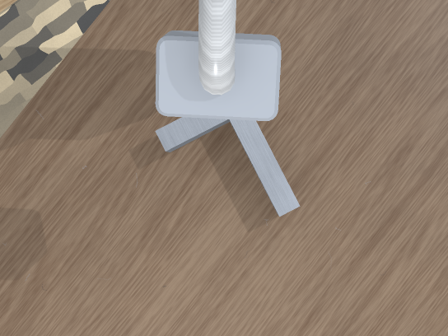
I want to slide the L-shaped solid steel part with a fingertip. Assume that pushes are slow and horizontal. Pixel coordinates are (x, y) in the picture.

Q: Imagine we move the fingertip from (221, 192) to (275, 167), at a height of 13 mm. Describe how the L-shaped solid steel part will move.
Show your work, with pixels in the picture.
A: In the picture, it goes mostly right.
The center of mass is at (236, 143).
The push's line passes below the center of mass.
Pushing right, below the center of mass, turns it counterclockwise.
Answer: It slides, and turns counterclockwise by about 25° (seen from above).
